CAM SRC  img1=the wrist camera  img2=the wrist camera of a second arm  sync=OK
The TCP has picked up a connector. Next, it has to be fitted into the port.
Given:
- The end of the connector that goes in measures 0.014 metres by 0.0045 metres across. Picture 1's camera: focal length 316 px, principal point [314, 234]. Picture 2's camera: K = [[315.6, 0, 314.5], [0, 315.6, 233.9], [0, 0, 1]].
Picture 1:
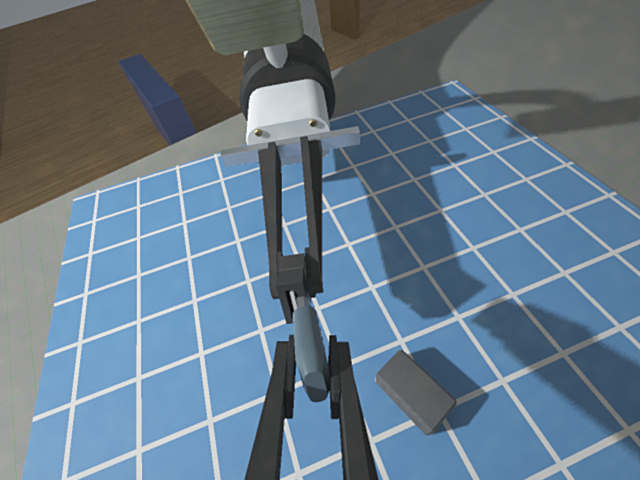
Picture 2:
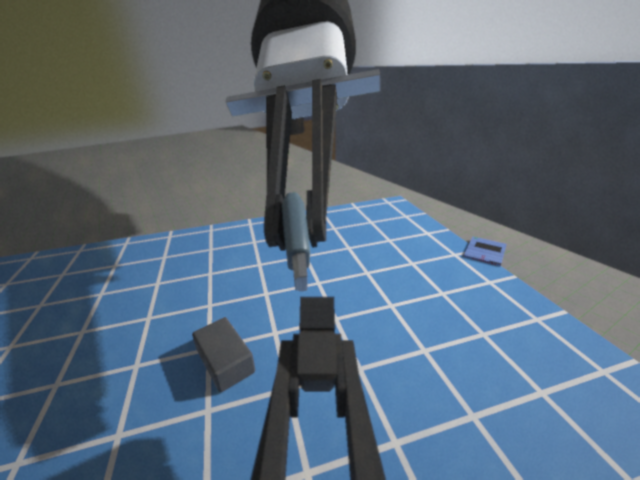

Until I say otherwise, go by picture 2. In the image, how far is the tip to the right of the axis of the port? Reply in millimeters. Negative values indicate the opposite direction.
-5.6
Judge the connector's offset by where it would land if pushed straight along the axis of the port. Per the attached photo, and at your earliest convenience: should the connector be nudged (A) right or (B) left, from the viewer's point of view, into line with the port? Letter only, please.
A
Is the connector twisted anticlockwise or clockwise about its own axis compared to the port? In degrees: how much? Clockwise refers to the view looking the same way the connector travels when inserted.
anticlockwise, 1°
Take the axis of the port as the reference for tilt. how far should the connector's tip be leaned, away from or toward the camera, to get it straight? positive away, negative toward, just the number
-6°
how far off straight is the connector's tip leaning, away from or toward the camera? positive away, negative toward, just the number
+6°
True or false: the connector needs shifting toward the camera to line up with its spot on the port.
False
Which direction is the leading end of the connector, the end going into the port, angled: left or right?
right
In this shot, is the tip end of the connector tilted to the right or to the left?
It's tilted to the right.
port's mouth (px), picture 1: [294, 304]
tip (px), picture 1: [306, 311]
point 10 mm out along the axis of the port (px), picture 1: [292, 321]
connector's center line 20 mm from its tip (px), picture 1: [310, 347]
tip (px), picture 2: [301, 284]
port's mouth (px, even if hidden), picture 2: [316, 309]
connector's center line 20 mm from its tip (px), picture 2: [295, 235]
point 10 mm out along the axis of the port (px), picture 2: [316, 282]
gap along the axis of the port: 8.1 mm
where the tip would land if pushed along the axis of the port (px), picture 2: [300, 306]
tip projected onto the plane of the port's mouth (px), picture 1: [306, 298]
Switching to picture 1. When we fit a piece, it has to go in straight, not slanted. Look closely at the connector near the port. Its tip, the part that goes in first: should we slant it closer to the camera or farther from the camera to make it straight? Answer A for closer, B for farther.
A
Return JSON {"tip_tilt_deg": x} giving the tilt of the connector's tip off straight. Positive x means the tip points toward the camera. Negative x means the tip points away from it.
{"tip_tilt_deg": -8}
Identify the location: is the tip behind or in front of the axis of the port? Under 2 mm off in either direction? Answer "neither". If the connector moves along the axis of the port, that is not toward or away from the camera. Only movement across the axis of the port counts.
in front
